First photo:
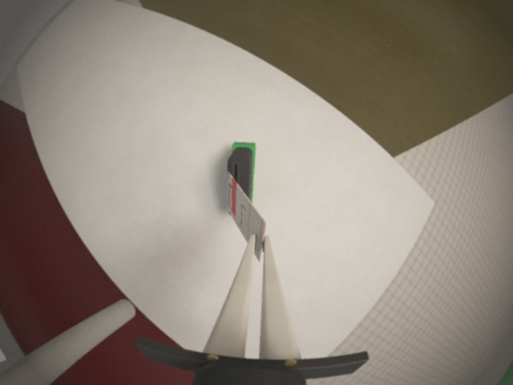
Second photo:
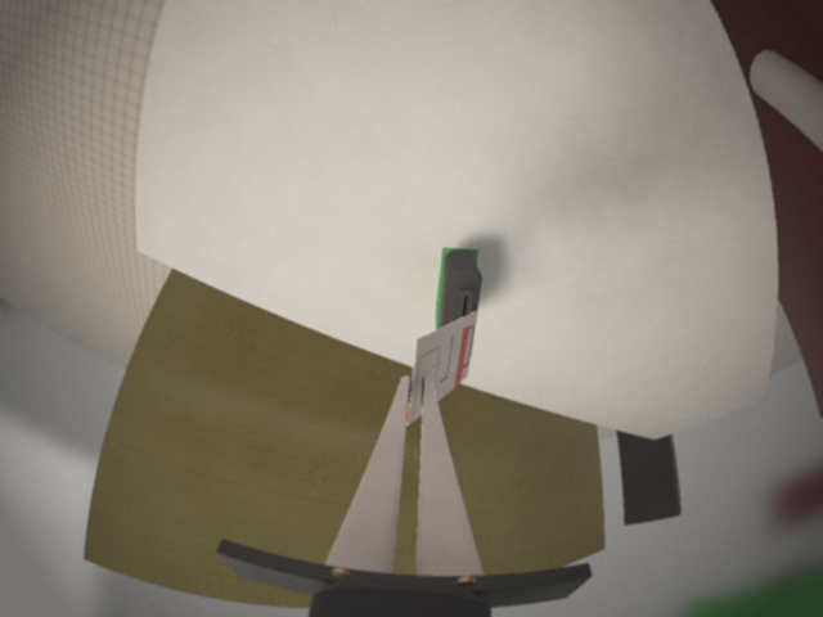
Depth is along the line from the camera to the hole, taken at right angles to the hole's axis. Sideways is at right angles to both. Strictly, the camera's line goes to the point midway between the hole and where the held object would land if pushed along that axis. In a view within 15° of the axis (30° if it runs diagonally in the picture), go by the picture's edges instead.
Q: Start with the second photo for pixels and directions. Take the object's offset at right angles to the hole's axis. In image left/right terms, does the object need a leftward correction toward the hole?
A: Yes

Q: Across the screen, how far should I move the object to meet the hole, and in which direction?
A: 5.1 mm to the left

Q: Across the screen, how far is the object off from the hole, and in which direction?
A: 5.1 mm to the right

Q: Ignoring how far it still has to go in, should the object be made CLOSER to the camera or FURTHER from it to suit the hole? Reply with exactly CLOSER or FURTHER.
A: CLOSER

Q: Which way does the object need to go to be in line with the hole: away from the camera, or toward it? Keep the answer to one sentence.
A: It needs to go toward the camera.

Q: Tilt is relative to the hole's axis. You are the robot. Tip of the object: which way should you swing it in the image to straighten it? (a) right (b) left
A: b

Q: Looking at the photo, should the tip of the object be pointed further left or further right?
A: It should be pointed further left.

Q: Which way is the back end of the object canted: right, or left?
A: It's canted left.

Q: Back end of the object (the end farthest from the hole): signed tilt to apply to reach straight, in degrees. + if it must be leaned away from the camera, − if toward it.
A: 20°

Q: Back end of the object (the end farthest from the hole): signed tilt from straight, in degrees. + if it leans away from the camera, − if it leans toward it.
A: -20°

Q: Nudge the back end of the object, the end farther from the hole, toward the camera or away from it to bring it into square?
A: Away from it
